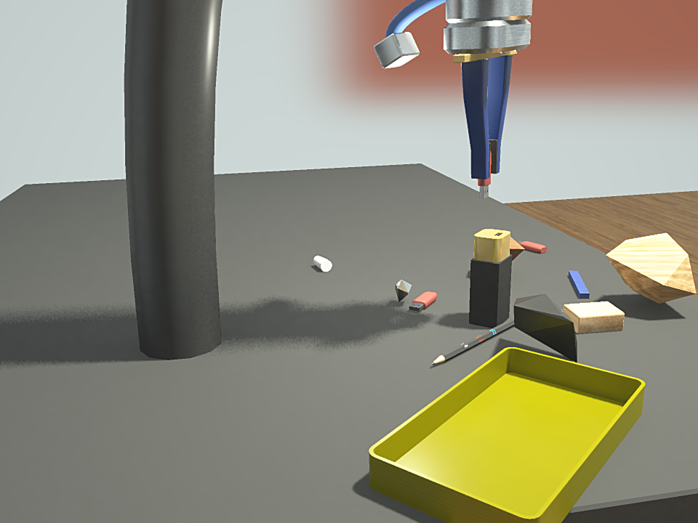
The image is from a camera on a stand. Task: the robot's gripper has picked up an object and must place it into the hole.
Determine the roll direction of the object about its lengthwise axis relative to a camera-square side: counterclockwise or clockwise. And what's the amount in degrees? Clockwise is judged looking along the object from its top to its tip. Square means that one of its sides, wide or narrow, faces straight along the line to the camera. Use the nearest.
Hard to tell from this view: somewhere between 45.0° clockwise and 8.0° clockwise. I'd look again from closer, or from another side.
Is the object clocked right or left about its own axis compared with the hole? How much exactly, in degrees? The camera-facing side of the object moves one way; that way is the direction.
Unclear from this view: probably between 5.0° left and 32.0° right. I'd look again from closer, or from another side.
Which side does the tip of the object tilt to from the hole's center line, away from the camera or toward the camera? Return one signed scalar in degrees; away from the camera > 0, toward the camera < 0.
-0.6
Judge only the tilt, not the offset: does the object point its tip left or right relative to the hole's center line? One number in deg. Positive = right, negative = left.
1.2
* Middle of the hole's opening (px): (498, 234)
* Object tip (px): (484, 197)
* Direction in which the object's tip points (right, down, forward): [0.04, 0.96, 0.27]
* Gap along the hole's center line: 3.58 cm
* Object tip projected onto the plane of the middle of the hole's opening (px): (482, 234)
